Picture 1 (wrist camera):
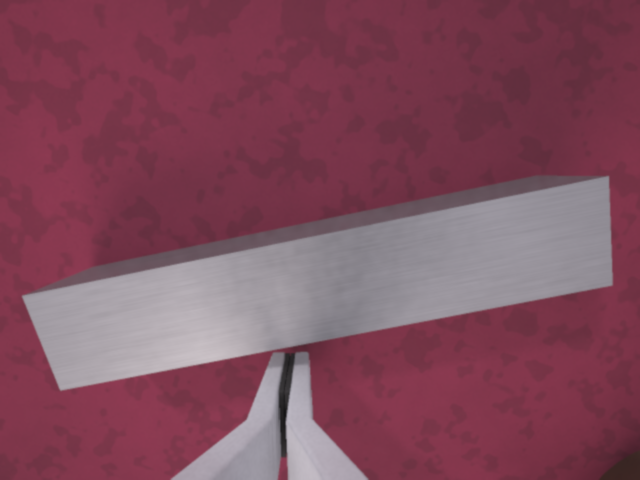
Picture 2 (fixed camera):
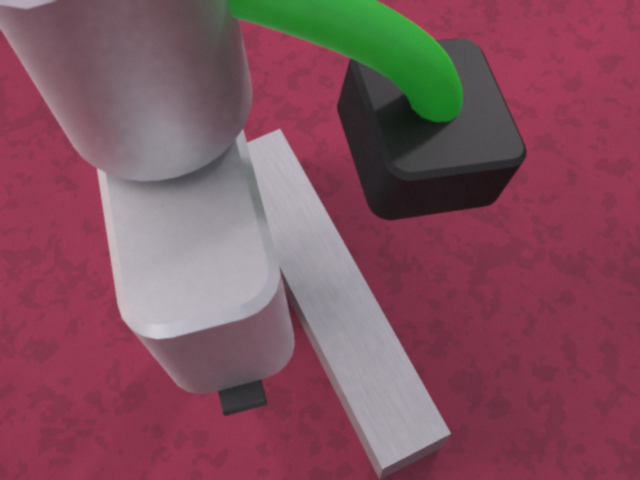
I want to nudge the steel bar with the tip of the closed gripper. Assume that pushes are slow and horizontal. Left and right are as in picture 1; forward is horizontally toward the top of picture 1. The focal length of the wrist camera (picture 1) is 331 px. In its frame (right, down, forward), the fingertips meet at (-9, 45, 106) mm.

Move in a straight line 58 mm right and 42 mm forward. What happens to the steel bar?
It slides, and turns counterclockwise by about 10° (seen from above).

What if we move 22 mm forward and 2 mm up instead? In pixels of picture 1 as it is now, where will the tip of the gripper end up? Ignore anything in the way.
(289, 319)

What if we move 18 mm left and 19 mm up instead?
(218, 425)
